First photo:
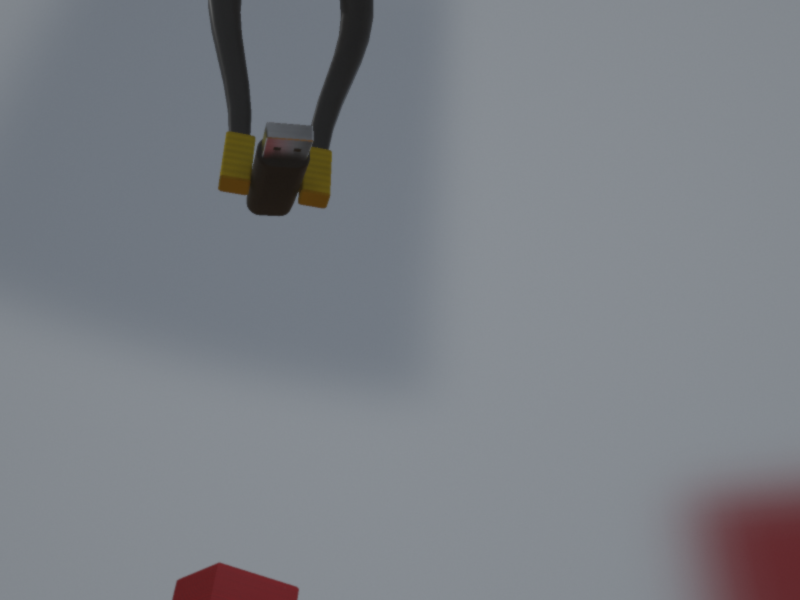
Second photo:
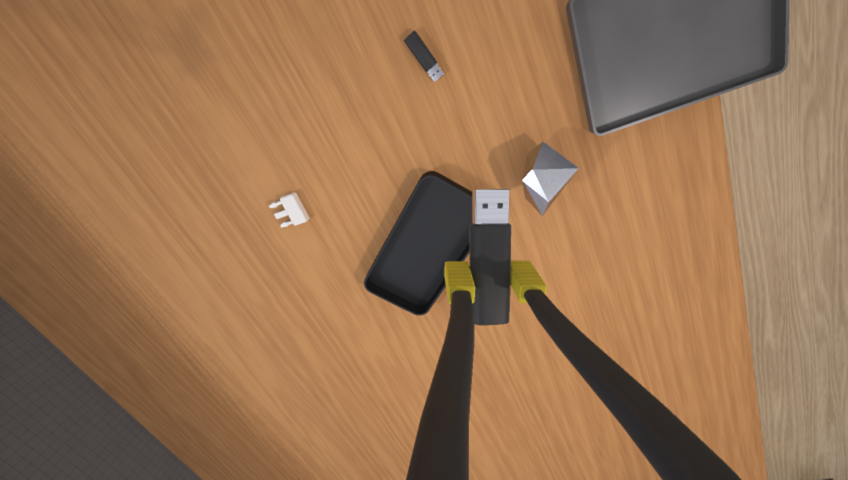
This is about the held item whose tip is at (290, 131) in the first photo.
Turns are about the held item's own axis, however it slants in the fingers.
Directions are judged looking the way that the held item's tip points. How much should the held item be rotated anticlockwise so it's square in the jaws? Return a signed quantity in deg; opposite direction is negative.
7.3

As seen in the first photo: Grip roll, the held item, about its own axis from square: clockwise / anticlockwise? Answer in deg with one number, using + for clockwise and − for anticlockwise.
-7.3

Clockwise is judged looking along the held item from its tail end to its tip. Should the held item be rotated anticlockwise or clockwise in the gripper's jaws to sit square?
anticlockwise
